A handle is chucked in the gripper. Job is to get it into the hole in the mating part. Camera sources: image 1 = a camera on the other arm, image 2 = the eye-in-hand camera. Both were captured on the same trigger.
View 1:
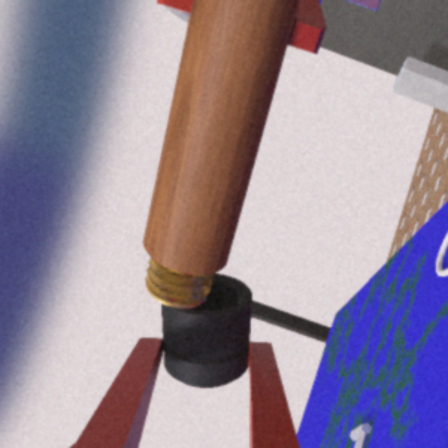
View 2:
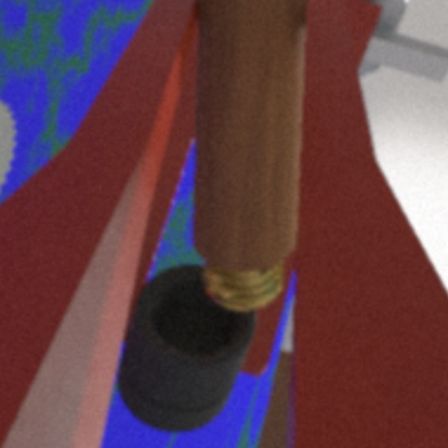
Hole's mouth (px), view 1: [207, 292]
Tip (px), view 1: [176, 290]
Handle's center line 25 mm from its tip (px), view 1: [198, 199]
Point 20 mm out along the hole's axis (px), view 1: [207, 218]
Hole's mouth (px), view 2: [197, 312]
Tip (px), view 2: [243, 283]
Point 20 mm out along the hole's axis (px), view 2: [220, 244]
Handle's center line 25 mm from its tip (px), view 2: [246, 181]
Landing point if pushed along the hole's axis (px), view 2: [238, 294]
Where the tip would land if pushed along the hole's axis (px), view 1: [176, 302]
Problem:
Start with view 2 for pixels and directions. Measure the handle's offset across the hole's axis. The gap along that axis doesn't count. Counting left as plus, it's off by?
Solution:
-7 mm
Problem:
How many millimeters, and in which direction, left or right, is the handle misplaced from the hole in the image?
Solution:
7 mm, right
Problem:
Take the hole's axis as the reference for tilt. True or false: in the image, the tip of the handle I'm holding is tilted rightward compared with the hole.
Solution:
True
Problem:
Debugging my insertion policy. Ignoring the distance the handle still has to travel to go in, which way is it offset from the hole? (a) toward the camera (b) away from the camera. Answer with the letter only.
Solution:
b
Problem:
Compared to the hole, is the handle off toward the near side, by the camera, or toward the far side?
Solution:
Toward the far side, 7 mm.
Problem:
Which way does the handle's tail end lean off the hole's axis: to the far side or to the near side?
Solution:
Far side
